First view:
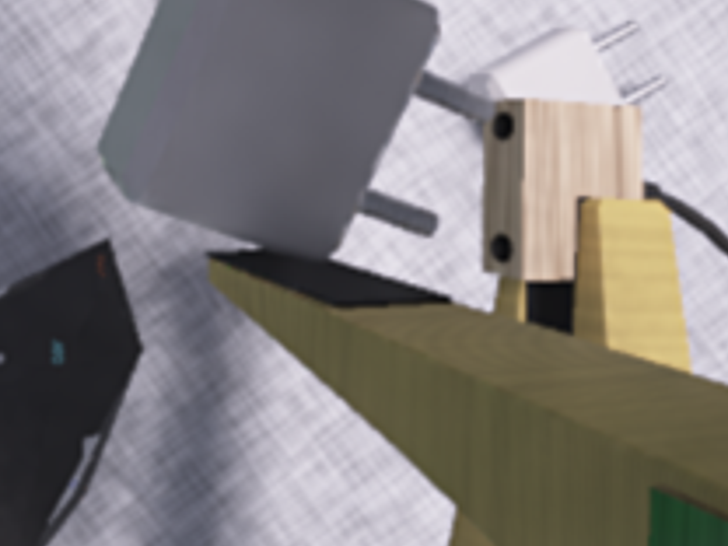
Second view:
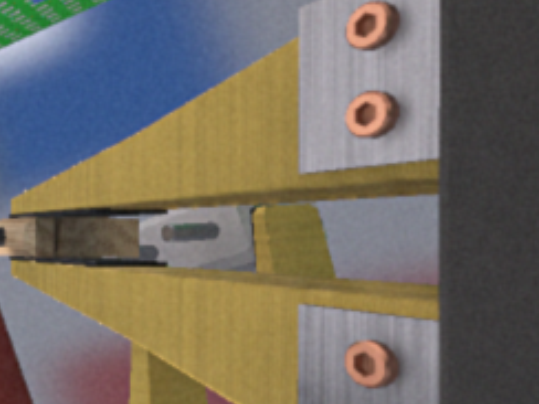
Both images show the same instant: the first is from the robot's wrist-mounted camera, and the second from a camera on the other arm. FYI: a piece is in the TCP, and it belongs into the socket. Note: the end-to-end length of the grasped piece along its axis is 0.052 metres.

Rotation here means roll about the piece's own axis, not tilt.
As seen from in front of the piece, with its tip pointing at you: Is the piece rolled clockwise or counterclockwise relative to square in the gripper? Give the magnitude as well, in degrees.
counterclockwise, 14°
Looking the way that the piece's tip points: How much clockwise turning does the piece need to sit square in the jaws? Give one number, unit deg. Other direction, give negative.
-14
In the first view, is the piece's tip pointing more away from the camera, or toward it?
away
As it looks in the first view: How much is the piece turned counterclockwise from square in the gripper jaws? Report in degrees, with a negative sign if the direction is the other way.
-14
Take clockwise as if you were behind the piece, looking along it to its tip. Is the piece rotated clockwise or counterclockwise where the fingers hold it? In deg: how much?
clockwise, 14°
